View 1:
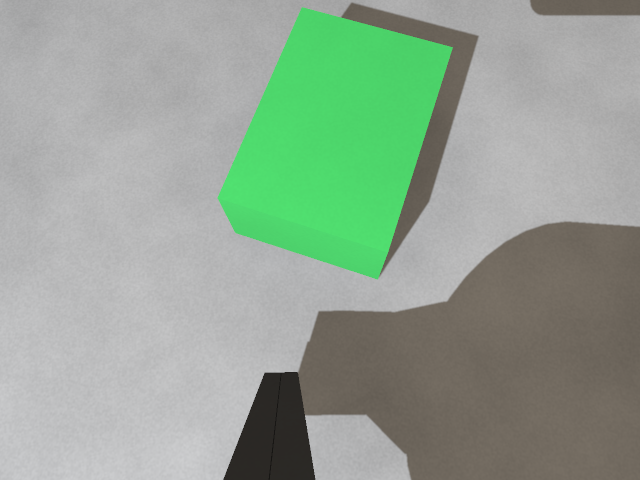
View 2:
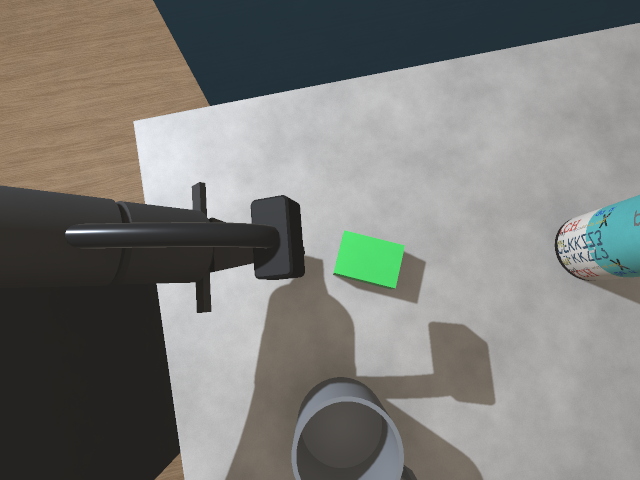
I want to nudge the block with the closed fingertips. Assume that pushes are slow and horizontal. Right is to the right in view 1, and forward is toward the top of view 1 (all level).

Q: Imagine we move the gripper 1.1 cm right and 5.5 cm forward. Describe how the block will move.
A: It slides along with almost no turn.

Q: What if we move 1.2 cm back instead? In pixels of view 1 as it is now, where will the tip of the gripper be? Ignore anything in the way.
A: (281, 448)
